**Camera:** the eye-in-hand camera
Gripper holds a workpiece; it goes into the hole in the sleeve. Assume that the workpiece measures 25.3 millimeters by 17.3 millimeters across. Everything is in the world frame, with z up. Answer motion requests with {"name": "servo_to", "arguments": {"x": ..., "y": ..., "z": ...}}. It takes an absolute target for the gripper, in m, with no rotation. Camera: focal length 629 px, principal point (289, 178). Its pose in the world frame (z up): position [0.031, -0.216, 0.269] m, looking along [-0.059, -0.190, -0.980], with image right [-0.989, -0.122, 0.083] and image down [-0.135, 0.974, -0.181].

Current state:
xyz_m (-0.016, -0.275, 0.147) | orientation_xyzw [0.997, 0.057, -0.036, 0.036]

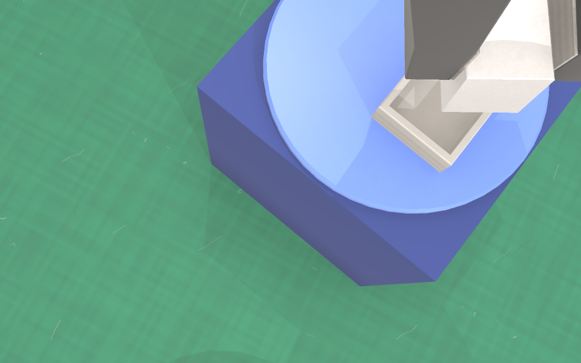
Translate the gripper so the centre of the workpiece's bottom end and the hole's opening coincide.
{"name": "servo_to", "arguments": {"x": -0.016, "y": -0.274, "z": 0.129}}
